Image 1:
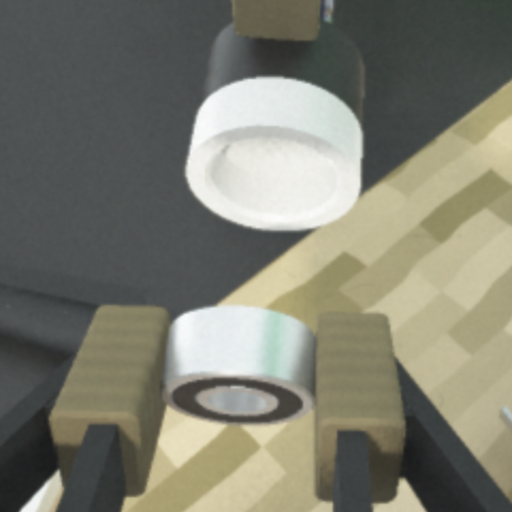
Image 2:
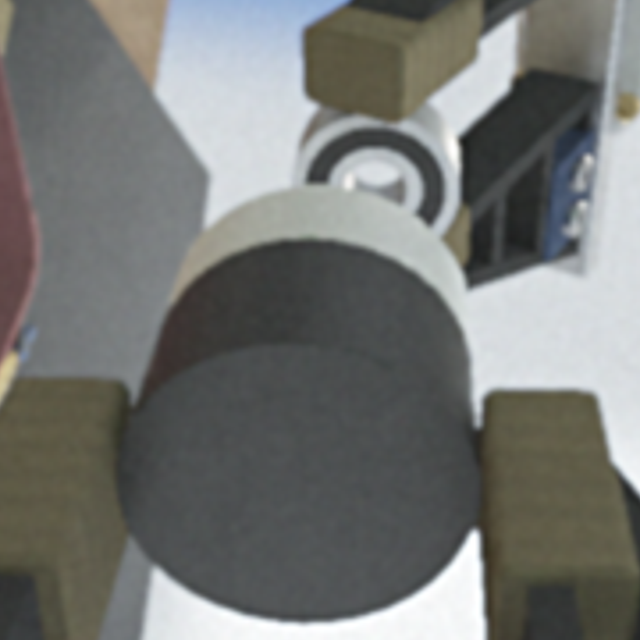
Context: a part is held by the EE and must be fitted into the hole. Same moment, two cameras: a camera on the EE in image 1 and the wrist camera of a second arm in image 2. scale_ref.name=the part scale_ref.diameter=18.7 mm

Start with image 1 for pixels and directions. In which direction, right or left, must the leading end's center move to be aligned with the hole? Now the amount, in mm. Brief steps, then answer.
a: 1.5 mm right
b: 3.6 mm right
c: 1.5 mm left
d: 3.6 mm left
Leading end at [243, 339], hole at [273, 183]
Gap along the axis ≈ 28.0 mm
Pushed straight in, it lands at [265, 166]
Its miss has a component of 9.8 px left
Scale that way ≈ 6.64 px/mm
Offset = 9.8 / 6.64 = 1.5 mm
Answer: a

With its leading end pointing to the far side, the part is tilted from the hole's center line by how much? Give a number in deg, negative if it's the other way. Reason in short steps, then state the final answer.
Leading end at [243, 339]
10 mm back along its center line: [236, 417]
If it were straight, that would be at [233, 416]
The difference has a component of 0.0 px to the near side
At about 2.7 px/mm, that's 0.0 / 2.7 = 0.0 mm
Its tail end leans asin(0.0 / 10) = 0° that way
Answer: 0

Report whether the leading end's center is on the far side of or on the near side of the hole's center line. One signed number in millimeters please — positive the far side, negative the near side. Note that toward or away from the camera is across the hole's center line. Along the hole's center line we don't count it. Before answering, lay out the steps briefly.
Image 1: leading end at [243, 339], hole at [273, 183]
Image 2: leading end at [375, 190], hole at [321, 317]
Let g be the gap along the axis, d the offset away from image 1's camera, and s the offset to the right in image 1
s ≈ -1.5 mm
In image 1 it looks 20.2 mm out along the axis: 0.8 g + 0.59 d = 20.2
In image 2 it looks 4.1 mm across the axis (right is positive): -0.98 d - 0.21 s = 4.1
Solving: g = 28.1 mm, d = -3.9 mm
Answer: -3.9
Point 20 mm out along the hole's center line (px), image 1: [259, 299]
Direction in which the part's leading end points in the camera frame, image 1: [0.04, -0.83, 0.55]
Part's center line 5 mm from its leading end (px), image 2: [376, 169]
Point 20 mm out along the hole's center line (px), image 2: [335, 214]
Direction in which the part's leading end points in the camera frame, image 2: [0.00, 0.50, -0.86]
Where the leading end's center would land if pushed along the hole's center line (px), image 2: [366, 328]
